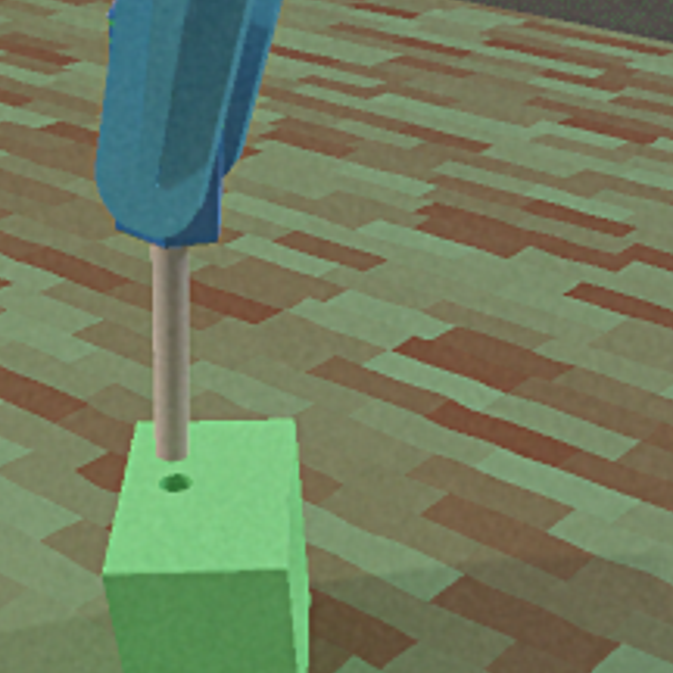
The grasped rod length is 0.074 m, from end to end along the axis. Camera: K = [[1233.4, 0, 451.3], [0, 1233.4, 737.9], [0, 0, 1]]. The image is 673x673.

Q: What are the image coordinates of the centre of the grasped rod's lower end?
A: (171, 454)

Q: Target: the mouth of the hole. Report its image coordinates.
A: (175, 482)

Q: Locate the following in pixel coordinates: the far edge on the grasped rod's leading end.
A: (170, 445)

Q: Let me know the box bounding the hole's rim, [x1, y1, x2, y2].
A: [158, 474, 192, 492]

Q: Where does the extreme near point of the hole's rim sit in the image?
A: (177, 491)

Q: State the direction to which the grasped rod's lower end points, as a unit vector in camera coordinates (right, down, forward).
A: [-0.15, 0.71, 0.69]

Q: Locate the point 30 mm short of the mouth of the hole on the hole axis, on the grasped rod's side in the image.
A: (152, 338)

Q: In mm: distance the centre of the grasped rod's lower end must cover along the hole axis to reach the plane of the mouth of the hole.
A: 12 mm

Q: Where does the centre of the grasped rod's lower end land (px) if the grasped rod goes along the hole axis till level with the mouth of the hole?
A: (180, 508)

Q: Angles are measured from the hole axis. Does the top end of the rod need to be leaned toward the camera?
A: No

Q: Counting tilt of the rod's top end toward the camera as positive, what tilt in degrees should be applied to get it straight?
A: -2.9°

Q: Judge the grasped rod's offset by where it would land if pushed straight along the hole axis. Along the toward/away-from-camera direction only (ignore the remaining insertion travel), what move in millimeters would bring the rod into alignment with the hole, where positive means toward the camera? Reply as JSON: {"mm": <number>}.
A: {"mm": -9}

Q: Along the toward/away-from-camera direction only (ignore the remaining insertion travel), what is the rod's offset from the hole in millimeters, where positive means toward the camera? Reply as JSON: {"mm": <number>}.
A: {"mm": 9}

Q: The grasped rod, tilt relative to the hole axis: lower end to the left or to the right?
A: Left

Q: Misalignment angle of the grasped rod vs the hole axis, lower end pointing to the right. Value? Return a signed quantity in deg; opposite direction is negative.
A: -7.5
